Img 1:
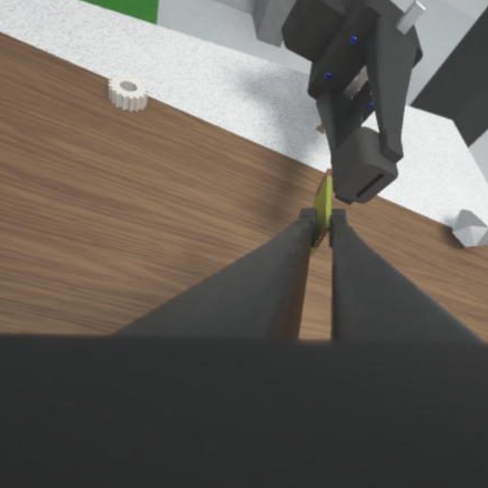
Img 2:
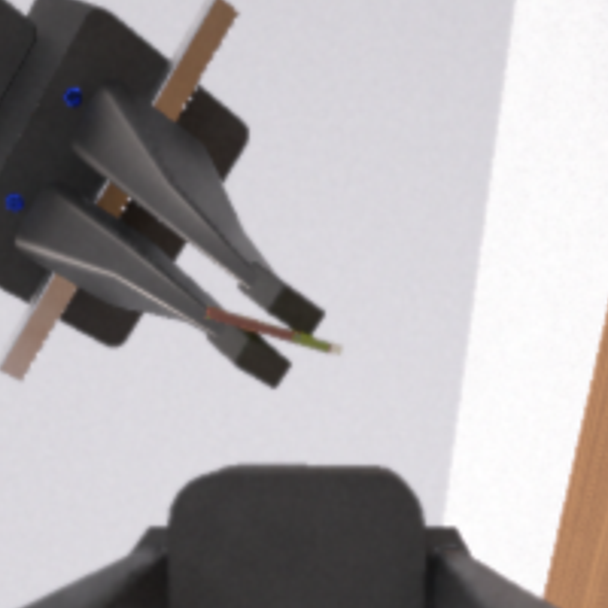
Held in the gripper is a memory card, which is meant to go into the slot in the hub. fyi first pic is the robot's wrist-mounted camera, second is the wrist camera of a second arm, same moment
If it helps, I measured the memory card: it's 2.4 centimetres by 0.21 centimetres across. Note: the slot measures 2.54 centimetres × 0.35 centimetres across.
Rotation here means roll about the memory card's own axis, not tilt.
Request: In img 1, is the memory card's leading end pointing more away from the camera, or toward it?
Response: away
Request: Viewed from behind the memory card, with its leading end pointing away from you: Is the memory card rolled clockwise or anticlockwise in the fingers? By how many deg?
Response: clockwise, 18°
